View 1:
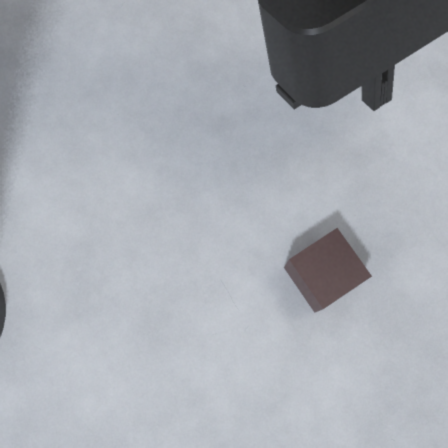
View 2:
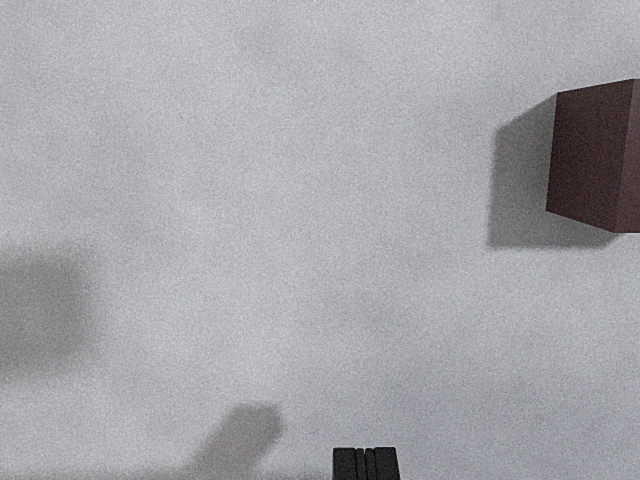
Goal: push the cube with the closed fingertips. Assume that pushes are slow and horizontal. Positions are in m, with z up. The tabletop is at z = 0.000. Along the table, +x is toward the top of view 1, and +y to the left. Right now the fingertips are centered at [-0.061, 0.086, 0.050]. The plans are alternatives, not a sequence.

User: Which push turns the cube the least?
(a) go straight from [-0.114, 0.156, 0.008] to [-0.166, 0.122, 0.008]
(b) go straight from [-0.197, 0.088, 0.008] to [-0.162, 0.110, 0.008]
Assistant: (b)

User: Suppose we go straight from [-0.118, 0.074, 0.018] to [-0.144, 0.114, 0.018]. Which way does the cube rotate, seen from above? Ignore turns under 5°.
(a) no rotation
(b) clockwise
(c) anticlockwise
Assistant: c

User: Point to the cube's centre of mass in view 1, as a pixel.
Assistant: [325, 271]

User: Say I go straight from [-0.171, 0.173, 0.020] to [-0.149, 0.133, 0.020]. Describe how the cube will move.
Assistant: It slides, and turns clockwise by about 20° (seen from above).

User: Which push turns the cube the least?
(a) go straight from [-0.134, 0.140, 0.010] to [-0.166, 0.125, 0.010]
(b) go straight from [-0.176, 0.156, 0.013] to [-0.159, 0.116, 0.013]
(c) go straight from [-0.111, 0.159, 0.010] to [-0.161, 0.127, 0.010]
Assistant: (b)

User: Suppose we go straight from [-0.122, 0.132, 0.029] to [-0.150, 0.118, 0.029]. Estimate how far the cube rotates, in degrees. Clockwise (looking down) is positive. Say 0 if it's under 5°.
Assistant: 0

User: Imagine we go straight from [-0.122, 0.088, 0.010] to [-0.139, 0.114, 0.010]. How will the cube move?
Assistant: It slides, and turns counterclockwise by about 20° (seen from above).

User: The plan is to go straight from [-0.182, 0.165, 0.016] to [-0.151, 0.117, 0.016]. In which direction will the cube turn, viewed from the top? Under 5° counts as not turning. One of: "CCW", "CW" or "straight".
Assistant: CW

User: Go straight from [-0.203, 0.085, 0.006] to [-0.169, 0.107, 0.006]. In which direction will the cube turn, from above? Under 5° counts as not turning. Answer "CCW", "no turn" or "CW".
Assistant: no turn

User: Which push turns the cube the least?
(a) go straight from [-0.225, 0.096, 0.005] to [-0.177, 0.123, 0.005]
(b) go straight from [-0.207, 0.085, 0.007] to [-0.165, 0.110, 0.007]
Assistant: (b)

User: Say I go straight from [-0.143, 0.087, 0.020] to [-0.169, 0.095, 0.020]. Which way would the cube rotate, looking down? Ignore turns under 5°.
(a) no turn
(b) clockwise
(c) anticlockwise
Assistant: b

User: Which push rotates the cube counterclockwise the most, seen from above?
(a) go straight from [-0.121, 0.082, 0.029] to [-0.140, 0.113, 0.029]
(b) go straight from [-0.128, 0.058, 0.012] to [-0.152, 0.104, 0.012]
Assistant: (a)
